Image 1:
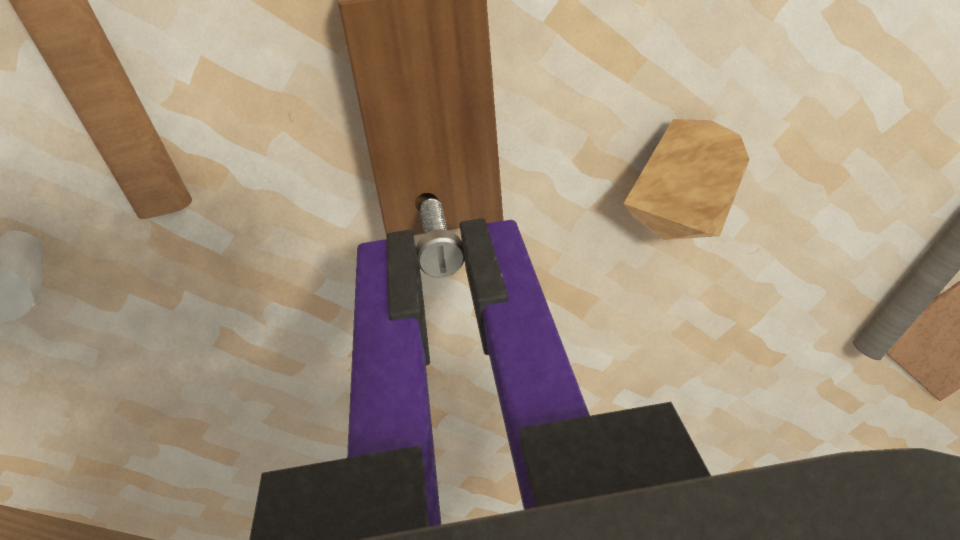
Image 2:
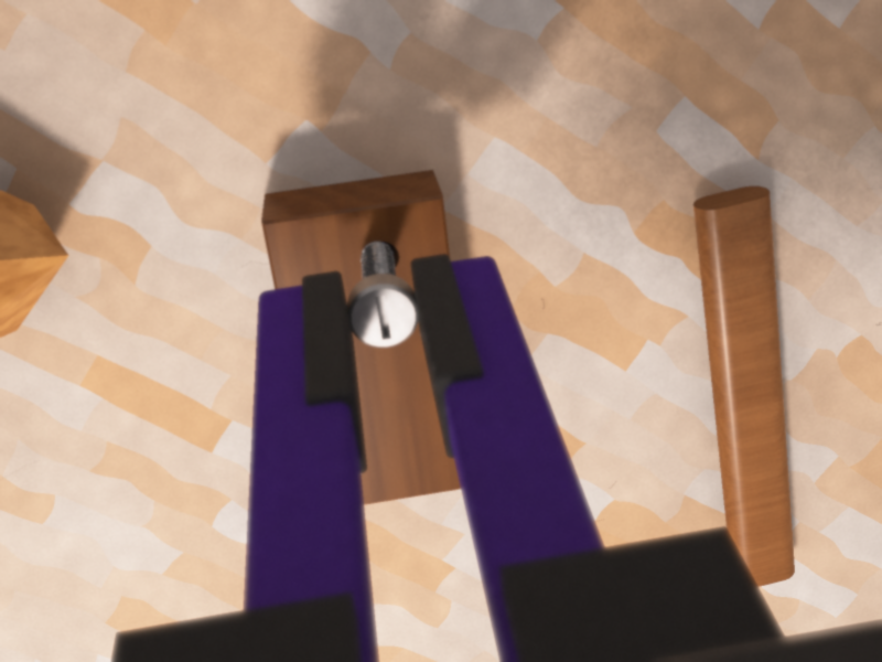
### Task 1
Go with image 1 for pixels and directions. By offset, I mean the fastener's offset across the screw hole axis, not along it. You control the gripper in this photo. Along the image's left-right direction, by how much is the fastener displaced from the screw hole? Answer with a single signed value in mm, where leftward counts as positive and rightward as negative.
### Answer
-0.9 mm

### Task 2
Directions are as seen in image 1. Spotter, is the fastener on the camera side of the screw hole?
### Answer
No

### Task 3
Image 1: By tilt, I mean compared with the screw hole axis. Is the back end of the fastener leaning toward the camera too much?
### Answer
Yes
